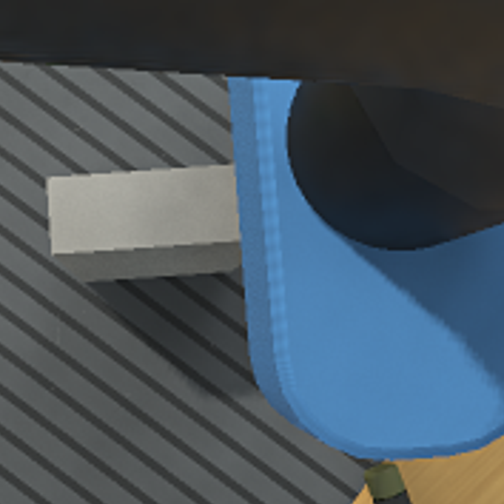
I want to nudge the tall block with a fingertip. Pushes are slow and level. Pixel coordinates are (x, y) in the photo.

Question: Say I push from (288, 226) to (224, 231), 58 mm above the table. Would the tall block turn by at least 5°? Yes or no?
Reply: No

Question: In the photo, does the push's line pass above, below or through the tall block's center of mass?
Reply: Through it

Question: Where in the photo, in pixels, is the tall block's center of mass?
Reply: (157, 233)

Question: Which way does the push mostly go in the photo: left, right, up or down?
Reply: left
